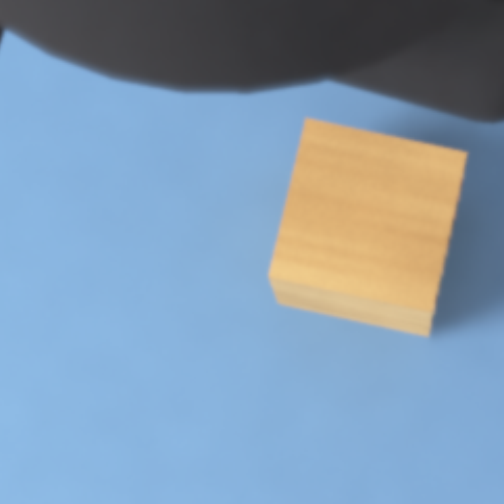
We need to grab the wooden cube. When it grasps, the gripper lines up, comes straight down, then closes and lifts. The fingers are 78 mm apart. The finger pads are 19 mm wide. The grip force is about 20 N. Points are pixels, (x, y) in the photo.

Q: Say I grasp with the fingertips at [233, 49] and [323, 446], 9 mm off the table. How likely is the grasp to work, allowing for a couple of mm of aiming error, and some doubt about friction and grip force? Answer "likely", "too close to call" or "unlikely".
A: too close to call
